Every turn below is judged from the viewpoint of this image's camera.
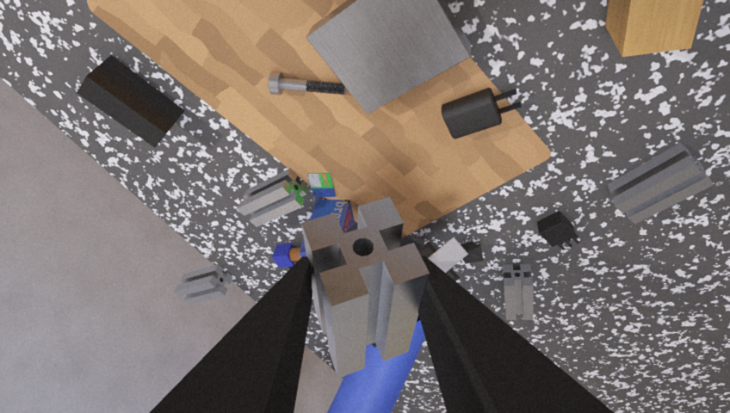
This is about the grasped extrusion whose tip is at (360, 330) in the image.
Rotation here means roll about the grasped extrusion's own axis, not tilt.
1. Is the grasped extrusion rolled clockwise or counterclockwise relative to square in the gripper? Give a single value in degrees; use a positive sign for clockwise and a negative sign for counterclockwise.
-20

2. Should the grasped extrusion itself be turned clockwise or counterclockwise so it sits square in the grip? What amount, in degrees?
Clockwise, 20°
